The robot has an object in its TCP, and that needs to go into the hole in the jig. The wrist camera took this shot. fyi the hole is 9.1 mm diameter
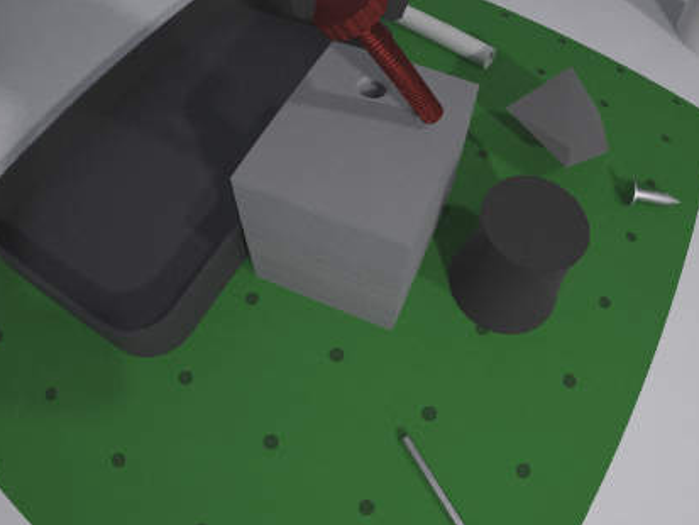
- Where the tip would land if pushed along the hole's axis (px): [430, 126]
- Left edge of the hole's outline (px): [359, 85]
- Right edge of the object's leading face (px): [443, 112]
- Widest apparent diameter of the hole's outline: 27 px
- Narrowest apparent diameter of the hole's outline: 17 px

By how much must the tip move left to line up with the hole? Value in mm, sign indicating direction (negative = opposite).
20

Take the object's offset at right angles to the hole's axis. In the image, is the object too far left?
No
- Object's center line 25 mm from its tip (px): [395, 65]

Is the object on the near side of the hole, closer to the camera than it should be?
Yes

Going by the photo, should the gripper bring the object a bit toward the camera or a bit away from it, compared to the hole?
A bit away from the camera, 15 mm.
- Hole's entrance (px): [372, 86]
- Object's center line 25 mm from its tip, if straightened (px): [444, 51]
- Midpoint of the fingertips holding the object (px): [348, 13]
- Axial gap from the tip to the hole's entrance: 5 mm
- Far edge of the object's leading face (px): [432, 104]

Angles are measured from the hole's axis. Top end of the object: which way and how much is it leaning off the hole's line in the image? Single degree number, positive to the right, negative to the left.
-30.8°

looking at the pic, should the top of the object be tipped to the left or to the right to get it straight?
right

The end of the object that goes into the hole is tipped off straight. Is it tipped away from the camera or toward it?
away

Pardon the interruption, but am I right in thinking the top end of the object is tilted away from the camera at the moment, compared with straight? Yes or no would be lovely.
No
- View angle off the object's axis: 43.2°
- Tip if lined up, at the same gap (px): [373, 74]
